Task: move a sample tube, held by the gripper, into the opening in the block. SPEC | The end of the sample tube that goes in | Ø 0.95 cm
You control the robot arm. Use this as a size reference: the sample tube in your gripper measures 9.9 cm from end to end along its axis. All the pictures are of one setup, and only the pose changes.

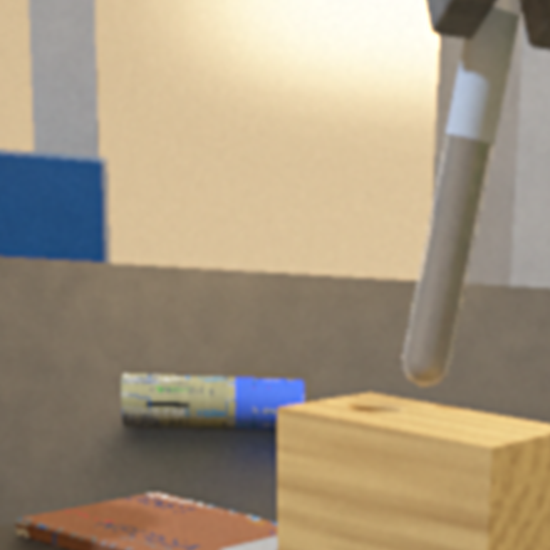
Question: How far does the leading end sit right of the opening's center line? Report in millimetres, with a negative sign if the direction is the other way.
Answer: +8.7

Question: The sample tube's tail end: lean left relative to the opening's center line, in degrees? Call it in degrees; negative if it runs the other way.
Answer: -9
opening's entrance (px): [376, 407]
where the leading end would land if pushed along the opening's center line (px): [420, 407]

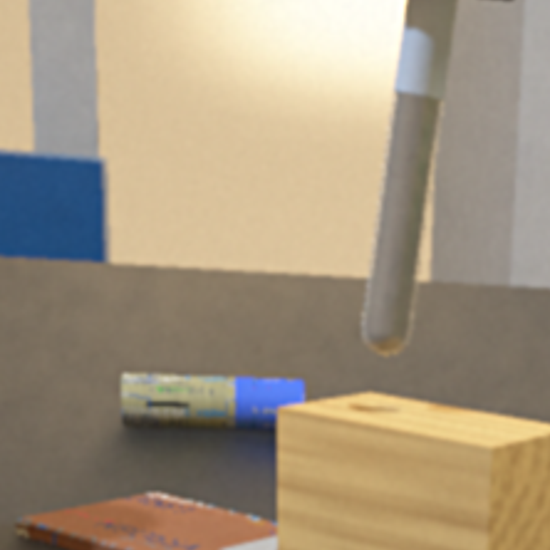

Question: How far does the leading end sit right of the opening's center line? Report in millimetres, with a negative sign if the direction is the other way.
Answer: +1.0

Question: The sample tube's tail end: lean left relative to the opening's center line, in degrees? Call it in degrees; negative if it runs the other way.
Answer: -6
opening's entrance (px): [376, 407]
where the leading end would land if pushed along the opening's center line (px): [381, 410]

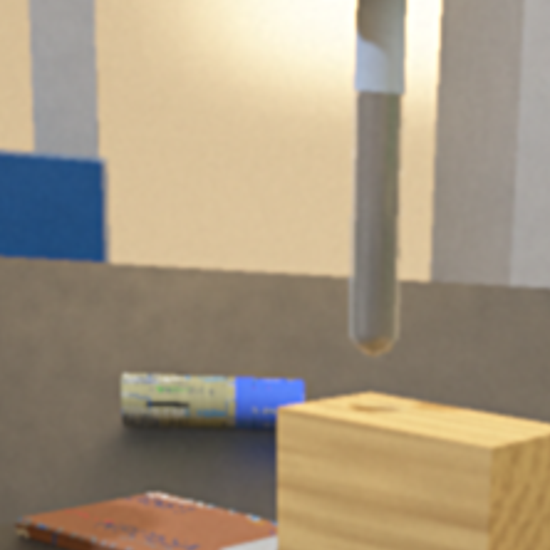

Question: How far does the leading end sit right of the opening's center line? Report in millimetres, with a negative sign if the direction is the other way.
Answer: -0.9

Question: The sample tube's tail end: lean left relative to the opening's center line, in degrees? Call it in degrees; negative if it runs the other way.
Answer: 0
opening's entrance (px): [376, 407]
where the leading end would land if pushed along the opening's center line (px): [371, 408]

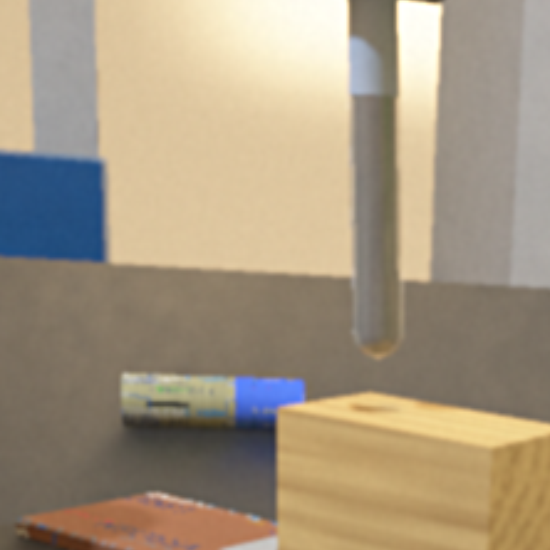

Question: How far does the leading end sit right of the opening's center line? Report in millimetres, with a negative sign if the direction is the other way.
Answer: +0.1

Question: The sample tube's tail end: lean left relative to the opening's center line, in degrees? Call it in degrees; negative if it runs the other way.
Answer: +2
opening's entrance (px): [376, 407]
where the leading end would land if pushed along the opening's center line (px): [377, 407]
